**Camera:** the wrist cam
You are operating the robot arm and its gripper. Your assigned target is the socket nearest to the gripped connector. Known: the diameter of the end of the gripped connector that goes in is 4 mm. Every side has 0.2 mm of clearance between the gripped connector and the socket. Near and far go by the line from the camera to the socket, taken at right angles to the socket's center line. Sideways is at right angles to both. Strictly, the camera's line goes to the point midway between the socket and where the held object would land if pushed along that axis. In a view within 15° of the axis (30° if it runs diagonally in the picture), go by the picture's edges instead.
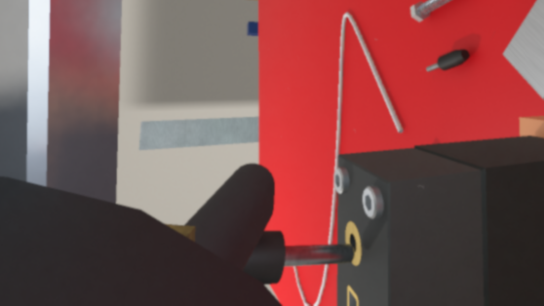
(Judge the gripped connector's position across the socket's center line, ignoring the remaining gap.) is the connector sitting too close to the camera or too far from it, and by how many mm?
too close to the camera, 3.3 mm

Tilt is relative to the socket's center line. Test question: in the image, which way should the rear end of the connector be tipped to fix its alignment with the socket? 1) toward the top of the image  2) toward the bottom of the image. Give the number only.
2

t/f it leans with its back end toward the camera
true

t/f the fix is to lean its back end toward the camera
false

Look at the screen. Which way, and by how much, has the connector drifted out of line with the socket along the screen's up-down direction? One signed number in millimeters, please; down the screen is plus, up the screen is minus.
+2.1 mm

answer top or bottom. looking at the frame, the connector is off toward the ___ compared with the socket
bottom

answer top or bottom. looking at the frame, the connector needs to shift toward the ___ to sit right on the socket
top
